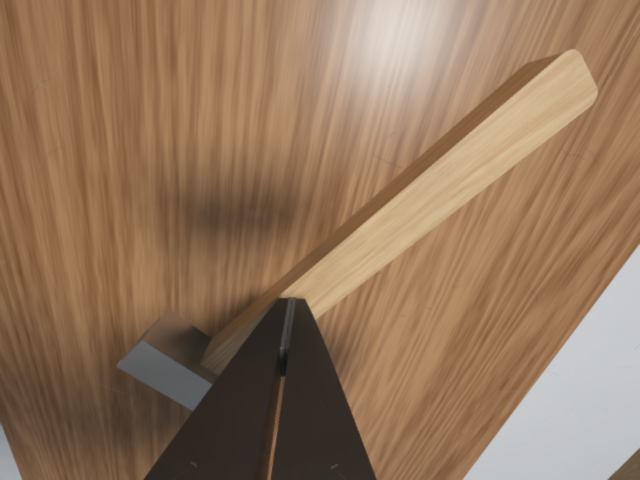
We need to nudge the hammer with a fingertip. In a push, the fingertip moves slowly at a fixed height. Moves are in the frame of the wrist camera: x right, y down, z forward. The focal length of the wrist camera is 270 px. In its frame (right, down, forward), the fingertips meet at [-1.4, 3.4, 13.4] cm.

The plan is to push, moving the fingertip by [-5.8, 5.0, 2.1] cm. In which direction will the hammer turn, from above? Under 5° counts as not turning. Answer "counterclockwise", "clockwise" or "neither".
neither

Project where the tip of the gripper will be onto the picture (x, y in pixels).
[194, 386]

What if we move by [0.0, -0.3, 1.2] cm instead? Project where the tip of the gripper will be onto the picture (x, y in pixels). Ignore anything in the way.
[294, 297]

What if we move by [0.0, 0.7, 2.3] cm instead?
[296, 311]

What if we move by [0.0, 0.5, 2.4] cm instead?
[296, 307]

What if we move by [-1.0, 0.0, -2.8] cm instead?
[259, 327]

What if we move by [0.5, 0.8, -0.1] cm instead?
[302, 326]

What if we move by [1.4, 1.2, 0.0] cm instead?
[320, 334]
